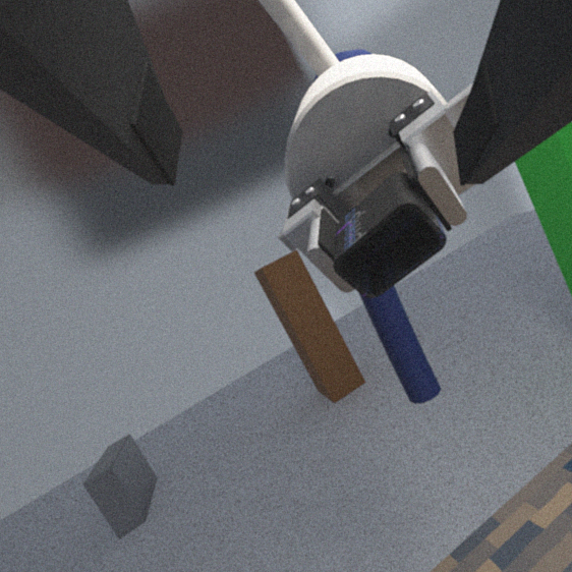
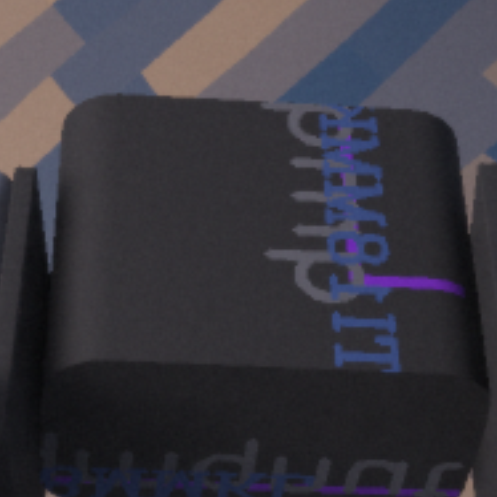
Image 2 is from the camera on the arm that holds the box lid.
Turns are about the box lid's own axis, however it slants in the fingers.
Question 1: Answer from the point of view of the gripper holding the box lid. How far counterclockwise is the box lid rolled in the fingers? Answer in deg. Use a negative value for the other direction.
-6
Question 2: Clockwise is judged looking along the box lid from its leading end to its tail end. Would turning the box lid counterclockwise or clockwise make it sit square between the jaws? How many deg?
Clockwise, 6°
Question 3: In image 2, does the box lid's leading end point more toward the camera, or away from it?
Away
